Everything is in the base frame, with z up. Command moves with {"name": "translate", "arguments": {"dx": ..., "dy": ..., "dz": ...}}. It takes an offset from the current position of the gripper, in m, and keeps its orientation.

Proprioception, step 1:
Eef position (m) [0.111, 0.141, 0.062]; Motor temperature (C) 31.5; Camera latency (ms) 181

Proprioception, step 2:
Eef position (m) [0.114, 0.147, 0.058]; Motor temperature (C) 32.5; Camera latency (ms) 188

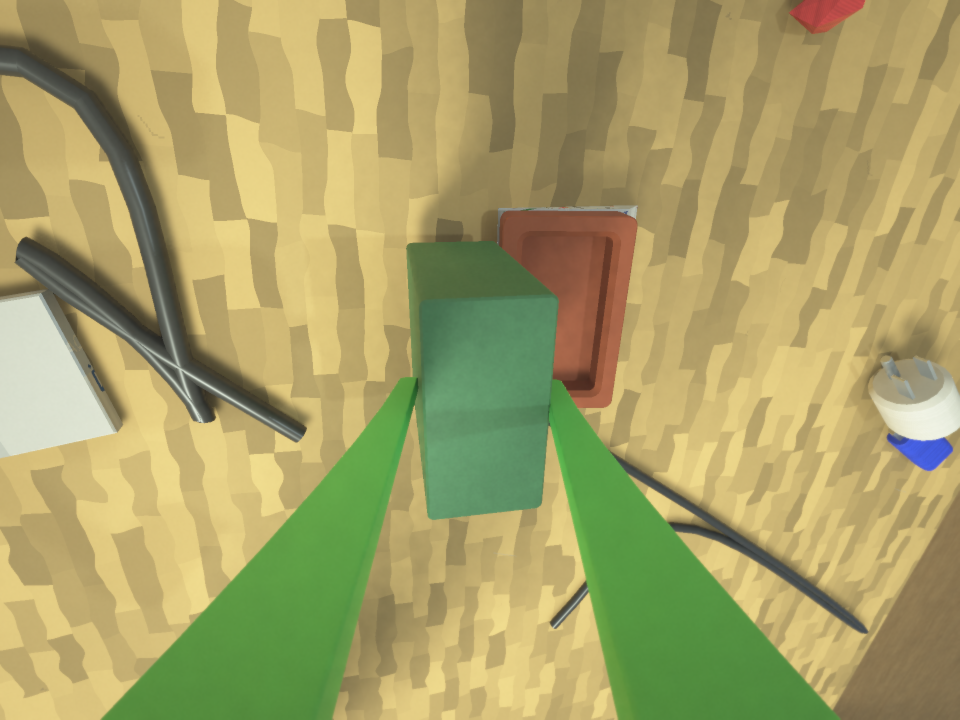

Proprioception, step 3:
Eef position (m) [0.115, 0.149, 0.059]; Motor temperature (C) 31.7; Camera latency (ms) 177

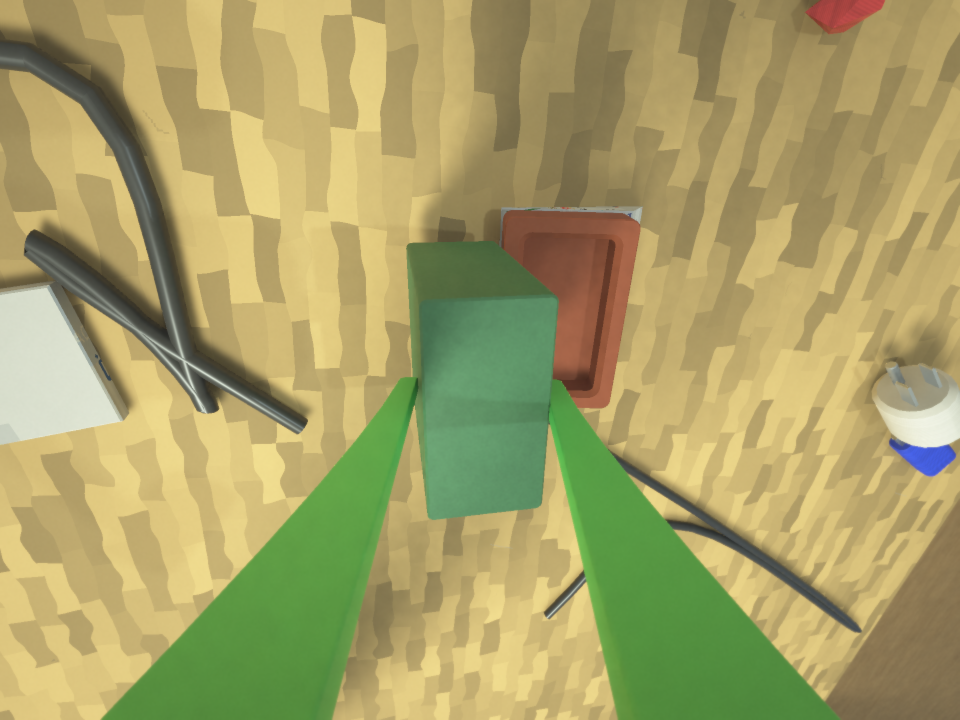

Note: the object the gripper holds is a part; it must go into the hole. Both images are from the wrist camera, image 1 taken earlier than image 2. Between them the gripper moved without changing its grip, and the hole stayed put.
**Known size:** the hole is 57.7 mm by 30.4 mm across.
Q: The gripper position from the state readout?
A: [0.115, 0.149, 0.059]
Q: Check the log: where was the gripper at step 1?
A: [0.111, 0.141, 0.062]
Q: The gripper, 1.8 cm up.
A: {"name": "translate", "arguments": {"dx": 0.000, "dy": 0.000, "dz": 0.018}}
